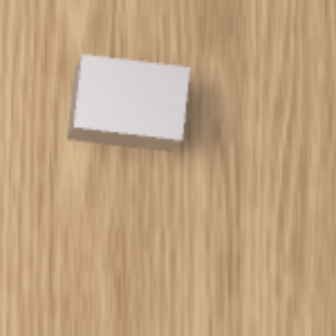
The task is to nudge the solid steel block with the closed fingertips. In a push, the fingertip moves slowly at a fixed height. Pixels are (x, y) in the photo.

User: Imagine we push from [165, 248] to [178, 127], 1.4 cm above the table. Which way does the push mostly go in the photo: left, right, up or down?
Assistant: up

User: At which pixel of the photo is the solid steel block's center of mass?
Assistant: [127, 104]

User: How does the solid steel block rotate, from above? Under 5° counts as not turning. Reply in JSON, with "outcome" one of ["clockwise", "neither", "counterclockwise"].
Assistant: {"outcome": "counterclockwise"}
